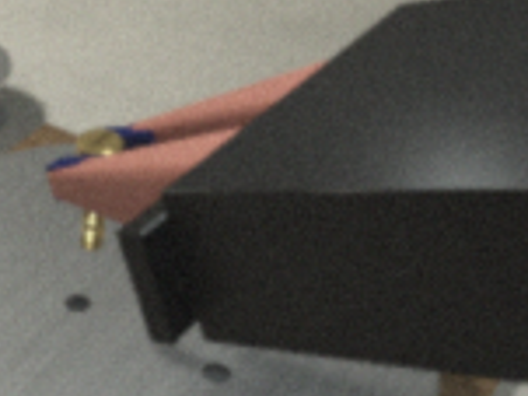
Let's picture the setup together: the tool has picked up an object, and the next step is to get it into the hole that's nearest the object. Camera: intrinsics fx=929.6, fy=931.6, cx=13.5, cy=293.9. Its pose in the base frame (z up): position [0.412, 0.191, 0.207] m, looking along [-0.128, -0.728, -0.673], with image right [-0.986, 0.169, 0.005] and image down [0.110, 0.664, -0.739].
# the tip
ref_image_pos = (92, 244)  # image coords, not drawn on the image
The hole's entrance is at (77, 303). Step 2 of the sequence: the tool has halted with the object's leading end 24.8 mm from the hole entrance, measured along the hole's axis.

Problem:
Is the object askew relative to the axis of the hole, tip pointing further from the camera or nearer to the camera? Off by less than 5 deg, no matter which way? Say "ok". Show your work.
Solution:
Tip at (92, 244)
30 mm back along its center line: (99, 149)
If it were straight, that would be at (99, 149)
The difference has a component of 0.0 px further from the camera
At about 2.29 px/mm, that's 0.0 / 2.29 = 0.0 mm
Its tail end leans asin(0.0 / 30) = 0° that way
Answer: ok
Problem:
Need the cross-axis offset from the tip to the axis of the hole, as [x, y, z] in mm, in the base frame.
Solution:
[1.6, -4.3, 0.0]
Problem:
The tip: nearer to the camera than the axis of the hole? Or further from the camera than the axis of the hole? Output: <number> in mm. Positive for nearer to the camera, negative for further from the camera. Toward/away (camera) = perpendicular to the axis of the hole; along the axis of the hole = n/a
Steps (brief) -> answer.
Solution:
Tip at (92, 244), hole at (77, 303)
Gap along the axis ≈ 24.8 mm
Pushed straight in, it lands at (86, 312)
Its miss has a component of 8.8 px nearer to the camera
Scale that way ≈ 2.4 px/mm
Offset = 8.8 / 2.4 = 3.7 mm
Answer: +3.7
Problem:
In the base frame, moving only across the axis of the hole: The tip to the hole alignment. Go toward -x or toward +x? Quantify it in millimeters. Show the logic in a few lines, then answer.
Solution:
Move to the right ≈ -2.7 mm, along [-0.96, 0.27, 0.00]
Move further from the camera ≈ 3.7 mm, along [-0.27, -0.96, 0.00]
x: -2.7 × -0.96 + 3.7 × -0.27 = 1.6 mm
Answer: 1.6 mm +x
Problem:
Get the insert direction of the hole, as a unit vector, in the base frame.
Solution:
[0.00, 0.00, -1.00]
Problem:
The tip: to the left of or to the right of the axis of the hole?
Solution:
Right
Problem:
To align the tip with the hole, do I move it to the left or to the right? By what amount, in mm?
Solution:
2.7 mm left
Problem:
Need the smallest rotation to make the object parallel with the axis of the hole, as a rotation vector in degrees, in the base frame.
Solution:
[0, 0, 0]
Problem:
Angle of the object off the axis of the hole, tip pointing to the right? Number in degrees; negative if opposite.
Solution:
0
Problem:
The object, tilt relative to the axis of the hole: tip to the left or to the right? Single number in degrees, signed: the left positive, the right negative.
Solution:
0
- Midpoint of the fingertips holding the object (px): (81, 163)
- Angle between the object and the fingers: 64 deg
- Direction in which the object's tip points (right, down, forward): [0.00, 0.74, 0.67]
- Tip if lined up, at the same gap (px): (82, 235)
